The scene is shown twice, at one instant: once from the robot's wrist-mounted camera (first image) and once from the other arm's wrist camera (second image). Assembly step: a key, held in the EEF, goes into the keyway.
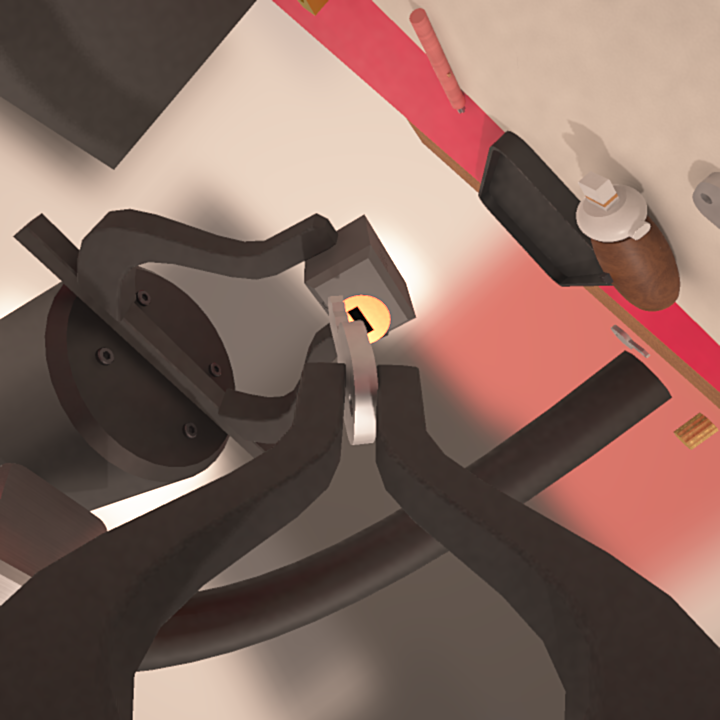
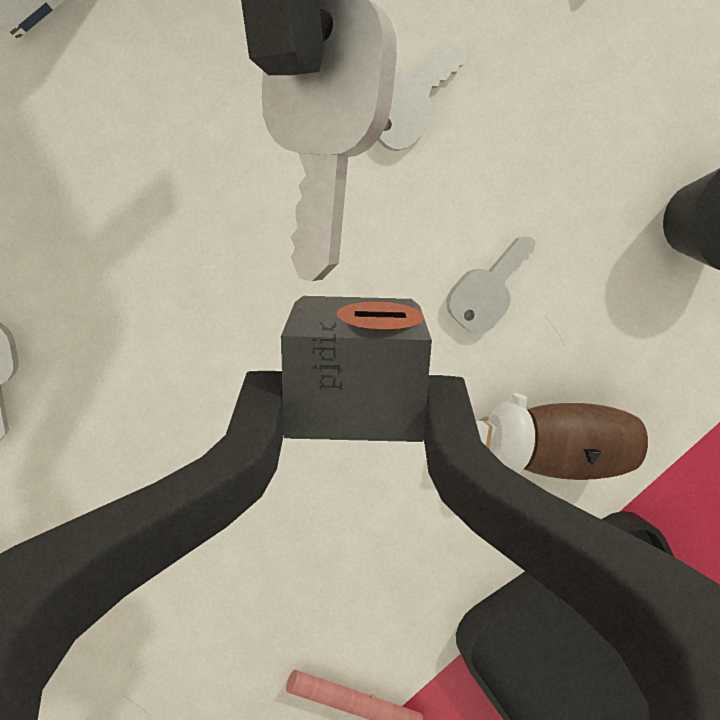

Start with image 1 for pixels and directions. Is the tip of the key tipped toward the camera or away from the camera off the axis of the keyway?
toward
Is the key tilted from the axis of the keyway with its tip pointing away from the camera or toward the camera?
toward
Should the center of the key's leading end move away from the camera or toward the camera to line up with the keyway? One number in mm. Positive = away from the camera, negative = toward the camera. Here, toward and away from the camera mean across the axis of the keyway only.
9.5
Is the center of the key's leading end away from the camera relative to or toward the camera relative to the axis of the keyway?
toward
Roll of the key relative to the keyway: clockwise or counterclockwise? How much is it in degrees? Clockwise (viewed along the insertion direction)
clockwise, 32.3°
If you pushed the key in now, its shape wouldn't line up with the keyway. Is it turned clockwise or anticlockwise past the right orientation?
It's turned clockwise past it.
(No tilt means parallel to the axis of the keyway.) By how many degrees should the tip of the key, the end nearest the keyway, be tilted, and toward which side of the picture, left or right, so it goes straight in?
6.2° to the right
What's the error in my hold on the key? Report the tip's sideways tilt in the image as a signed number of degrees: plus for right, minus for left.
-6.2°
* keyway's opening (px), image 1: [360, 320]
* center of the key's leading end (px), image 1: [334, 301]
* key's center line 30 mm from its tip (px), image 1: [357, 389]
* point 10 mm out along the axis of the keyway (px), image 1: [363, 344]
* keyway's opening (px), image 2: [380, 314]
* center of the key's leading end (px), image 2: [310, 279]
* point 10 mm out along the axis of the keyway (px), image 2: [383, 252]
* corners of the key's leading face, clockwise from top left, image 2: [299, 278], [310, 277], [322, 279], [311, 281]
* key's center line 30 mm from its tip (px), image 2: [326, 63]
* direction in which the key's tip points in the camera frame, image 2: [-0.10, 0.95, 0.31]
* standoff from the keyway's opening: 5.7 mm
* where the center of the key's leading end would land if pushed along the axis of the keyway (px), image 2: [311, 314]
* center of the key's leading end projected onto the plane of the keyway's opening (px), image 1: [333, 288]
